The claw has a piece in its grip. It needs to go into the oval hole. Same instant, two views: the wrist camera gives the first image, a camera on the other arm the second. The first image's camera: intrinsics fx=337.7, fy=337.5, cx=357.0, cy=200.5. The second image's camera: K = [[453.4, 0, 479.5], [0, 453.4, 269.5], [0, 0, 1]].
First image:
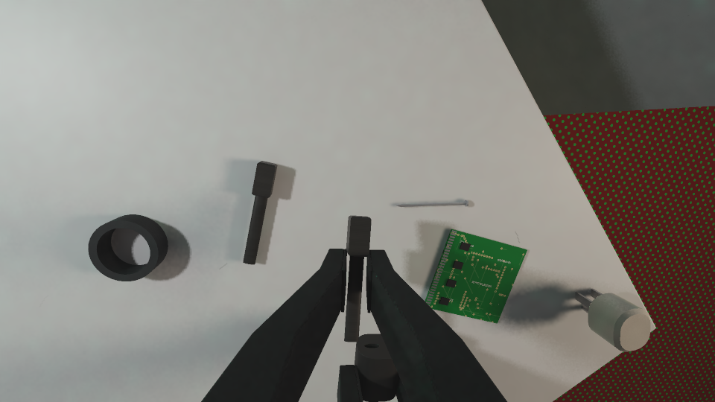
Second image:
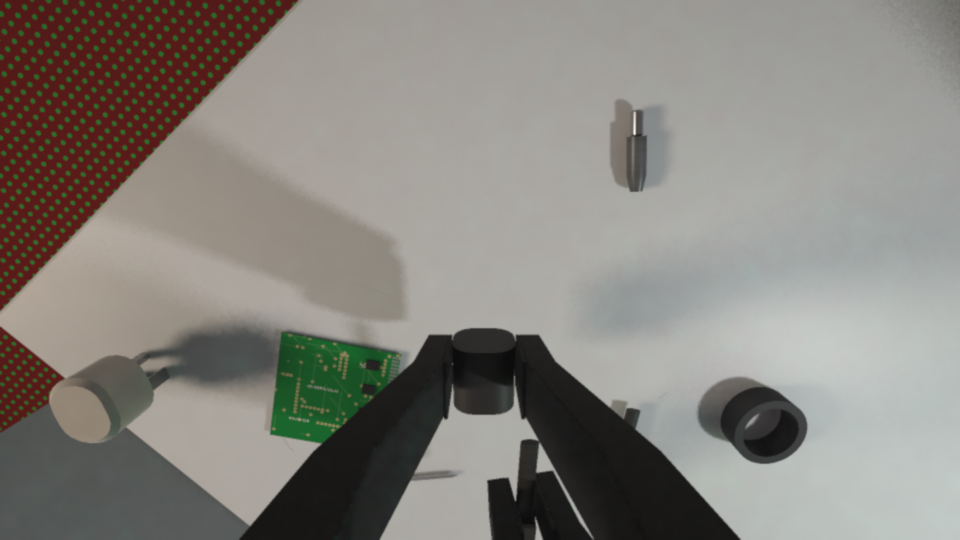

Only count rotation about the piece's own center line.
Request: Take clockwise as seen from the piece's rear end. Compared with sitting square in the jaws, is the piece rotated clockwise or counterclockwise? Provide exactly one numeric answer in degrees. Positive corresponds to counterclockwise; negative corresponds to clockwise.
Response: 8.1

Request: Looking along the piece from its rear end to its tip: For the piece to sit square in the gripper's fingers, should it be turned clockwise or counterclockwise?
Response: Clockwise

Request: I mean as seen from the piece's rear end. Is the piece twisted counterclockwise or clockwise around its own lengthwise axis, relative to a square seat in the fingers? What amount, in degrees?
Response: Counterclockwise, 8.1 degrees
